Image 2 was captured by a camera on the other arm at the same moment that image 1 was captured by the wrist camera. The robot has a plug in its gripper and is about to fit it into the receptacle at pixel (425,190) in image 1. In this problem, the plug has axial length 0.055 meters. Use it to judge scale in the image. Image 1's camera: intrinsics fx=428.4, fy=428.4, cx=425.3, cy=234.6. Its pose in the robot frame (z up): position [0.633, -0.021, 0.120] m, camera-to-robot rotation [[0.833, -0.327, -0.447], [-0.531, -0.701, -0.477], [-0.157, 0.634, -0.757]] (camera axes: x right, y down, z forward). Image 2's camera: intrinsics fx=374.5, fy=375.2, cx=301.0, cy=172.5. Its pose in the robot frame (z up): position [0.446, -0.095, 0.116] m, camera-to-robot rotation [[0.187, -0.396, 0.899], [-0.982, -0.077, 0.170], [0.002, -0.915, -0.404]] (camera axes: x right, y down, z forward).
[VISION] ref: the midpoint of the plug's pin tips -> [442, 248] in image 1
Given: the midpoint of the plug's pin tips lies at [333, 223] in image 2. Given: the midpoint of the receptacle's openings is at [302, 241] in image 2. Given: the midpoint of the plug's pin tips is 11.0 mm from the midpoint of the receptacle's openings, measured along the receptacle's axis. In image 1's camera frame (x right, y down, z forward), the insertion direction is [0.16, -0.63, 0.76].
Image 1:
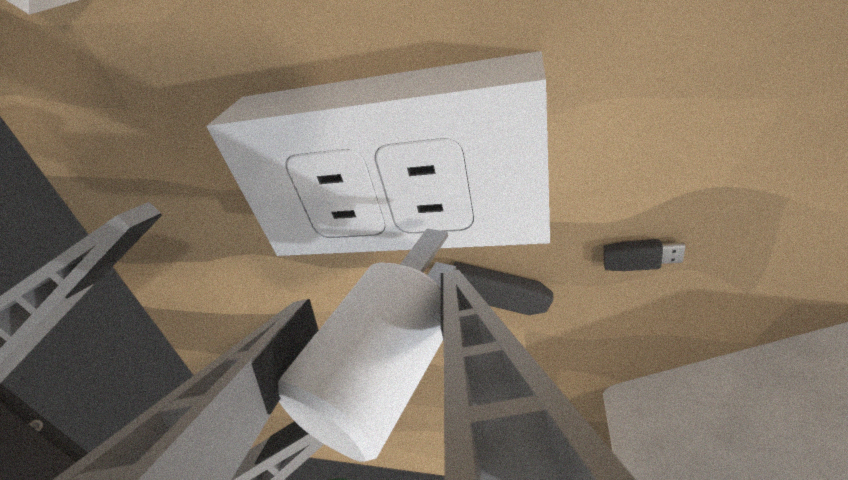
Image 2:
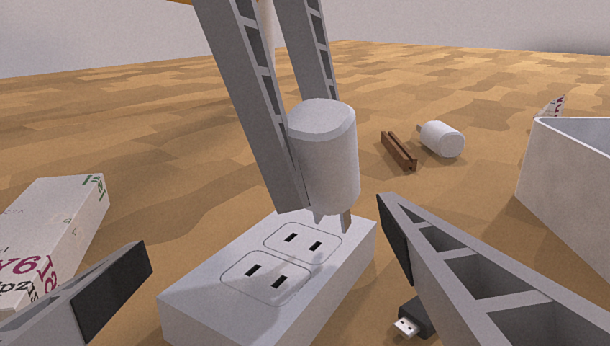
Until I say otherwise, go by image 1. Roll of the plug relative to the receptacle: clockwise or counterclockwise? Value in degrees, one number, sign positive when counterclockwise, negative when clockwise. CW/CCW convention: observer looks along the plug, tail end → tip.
+1

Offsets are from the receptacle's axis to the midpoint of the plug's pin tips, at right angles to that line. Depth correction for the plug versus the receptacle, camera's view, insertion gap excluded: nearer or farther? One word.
nearer

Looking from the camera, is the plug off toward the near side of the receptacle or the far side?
Far side

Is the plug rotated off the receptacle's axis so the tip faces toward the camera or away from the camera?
Toward

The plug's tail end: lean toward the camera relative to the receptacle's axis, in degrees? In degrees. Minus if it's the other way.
-9
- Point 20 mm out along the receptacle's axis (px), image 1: [413, 235]
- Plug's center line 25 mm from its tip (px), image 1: [396, 316]
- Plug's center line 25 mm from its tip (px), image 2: [326, 180]
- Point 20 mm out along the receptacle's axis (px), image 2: [303, 201]
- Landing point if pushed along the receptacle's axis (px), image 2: [332, 245]
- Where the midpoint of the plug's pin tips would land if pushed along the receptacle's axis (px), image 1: [447, 224]

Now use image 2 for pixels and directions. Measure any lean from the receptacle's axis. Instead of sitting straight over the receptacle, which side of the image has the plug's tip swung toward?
Right
